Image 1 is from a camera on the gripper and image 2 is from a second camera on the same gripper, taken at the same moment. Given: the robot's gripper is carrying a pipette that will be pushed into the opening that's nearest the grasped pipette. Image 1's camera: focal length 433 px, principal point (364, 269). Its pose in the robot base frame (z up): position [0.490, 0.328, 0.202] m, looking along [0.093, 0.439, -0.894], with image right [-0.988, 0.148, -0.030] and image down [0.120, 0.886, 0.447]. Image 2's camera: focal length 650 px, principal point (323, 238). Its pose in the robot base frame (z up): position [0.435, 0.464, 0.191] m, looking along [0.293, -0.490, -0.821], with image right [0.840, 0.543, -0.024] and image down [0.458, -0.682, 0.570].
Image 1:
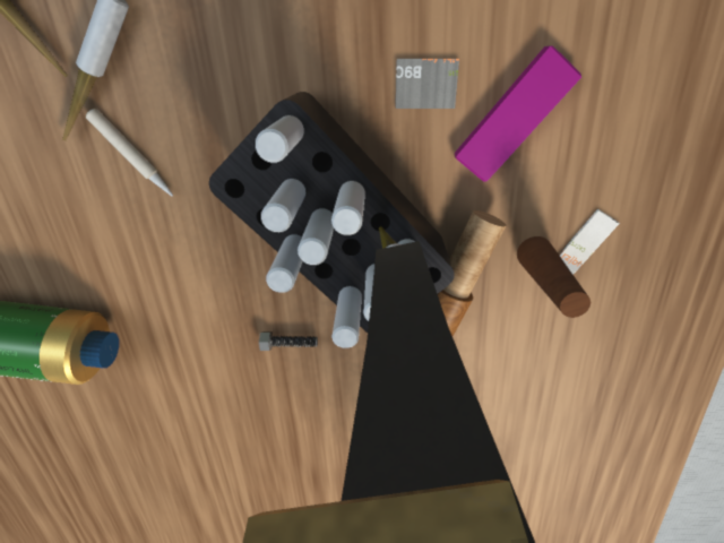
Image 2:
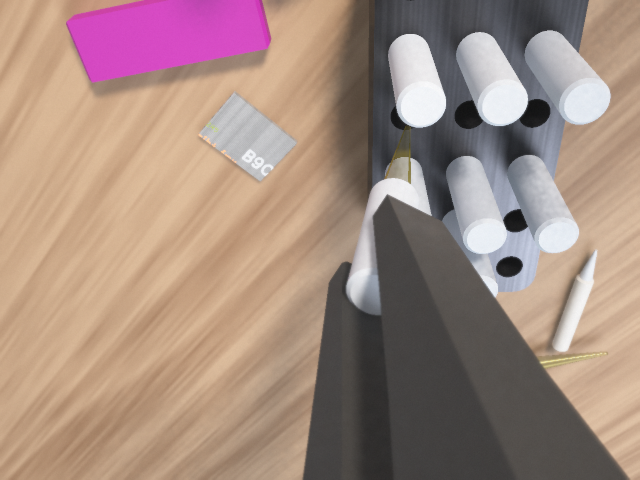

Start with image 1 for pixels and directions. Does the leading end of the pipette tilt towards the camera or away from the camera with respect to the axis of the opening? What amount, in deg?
away, 5°

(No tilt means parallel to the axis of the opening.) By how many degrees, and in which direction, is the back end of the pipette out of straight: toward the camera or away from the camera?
5°, toward the camera
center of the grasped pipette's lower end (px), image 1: (380, 228)
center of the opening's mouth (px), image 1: (380, 222)
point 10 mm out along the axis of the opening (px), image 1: (380, 229)
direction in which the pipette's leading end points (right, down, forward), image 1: [-0.10, -0.36, 0.93]
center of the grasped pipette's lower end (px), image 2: (407, 127)
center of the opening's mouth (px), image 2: (405, 116)
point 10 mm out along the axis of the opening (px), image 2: (408, 129)
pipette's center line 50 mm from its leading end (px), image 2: (391, 212)
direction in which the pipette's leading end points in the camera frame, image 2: [0.18, -0.55, 0.81]
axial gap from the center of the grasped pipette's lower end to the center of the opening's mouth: 9.0 mm
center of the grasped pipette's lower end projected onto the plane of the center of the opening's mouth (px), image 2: (405, 115)
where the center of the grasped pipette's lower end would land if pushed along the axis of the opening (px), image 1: (380, 222)

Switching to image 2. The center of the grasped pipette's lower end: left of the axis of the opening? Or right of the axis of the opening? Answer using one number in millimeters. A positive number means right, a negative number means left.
-0.1

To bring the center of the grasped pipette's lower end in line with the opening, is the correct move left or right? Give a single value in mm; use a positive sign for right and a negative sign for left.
0.1

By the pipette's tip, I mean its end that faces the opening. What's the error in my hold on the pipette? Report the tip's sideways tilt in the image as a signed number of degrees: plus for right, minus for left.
9°

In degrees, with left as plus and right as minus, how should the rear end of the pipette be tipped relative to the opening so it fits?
-9°
